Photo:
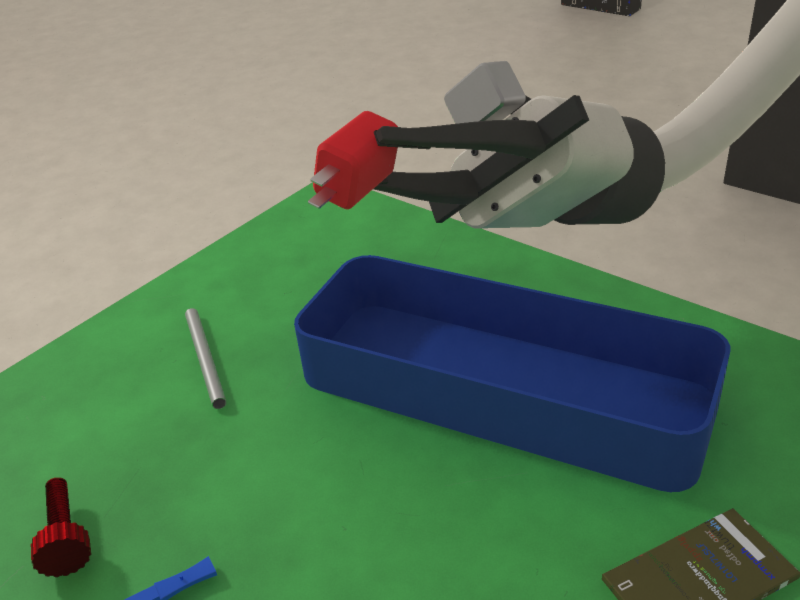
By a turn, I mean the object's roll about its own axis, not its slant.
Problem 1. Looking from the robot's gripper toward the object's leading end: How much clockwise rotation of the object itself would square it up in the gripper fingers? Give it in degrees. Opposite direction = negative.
-31.7
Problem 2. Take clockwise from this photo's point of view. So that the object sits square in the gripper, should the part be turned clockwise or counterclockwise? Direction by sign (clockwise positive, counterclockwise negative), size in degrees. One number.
31.7
